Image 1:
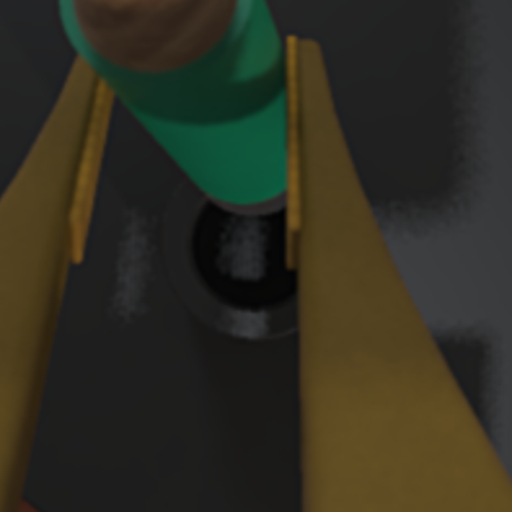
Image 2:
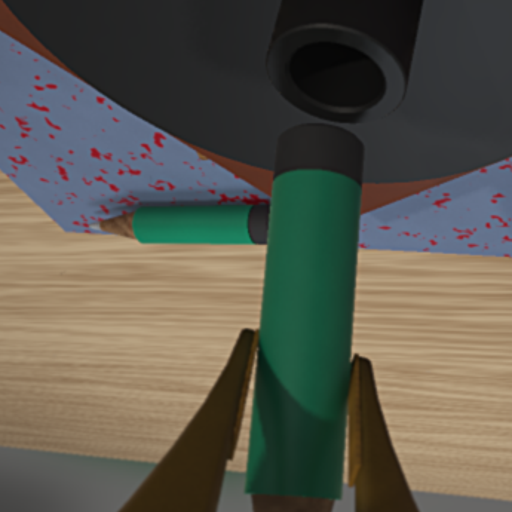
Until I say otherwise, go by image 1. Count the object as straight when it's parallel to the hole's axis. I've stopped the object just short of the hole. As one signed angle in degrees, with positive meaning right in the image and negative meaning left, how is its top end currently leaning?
-8°
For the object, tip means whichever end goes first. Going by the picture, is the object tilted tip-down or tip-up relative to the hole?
tip-down
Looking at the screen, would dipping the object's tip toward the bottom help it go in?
No
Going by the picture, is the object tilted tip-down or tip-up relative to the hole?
tip-down
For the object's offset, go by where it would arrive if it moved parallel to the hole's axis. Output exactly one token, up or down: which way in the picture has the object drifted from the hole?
up
